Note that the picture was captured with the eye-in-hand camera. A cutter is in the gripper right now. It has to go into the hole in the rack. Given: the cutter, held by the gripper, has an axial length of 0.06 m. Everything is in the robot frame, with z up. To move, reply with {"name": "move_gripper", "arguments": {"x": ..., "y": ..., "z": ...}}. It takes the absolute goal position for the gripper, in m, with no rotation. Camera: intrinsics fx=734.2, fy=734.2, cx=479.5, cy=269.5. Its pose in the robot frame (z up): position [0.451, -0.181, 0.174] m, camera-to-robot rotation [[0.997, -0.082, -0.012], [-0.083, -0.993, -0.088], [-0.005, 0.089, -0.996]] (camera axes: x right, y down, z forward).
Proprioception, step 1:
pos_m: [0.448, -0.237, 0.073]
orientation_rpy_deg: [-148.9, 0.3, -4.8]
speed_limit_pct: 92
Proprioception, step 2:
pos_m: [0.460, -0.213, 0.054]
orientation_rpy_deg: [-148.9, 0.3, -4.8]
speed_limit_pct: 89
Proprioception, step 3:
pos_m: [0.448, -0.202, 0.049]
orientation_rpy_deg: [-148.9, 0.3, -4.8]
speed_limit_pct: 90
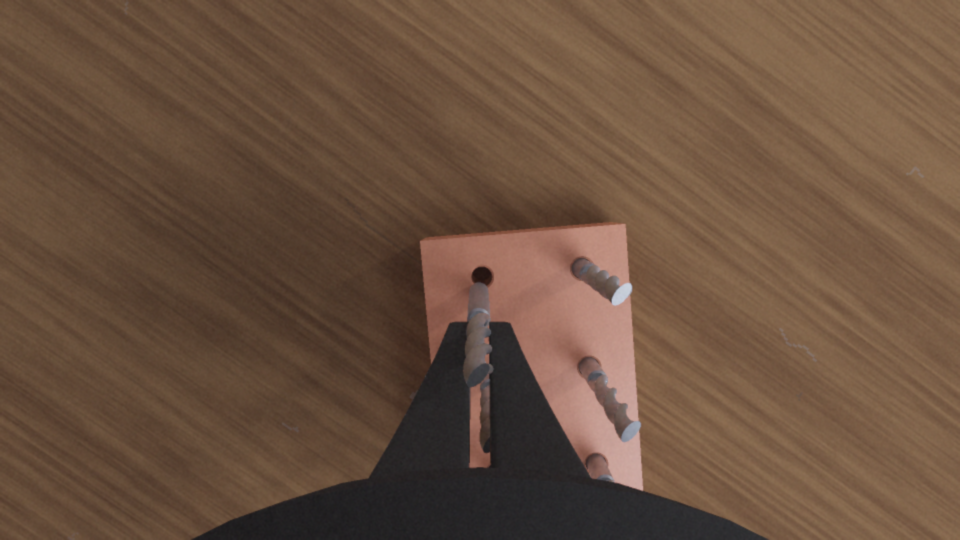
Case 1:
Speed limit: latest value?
90%

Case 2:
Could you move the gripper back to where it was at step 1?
{"name": "move_gripper", "arguments": {"x": 0.448, "y": -0.237, "z": 0.073}}
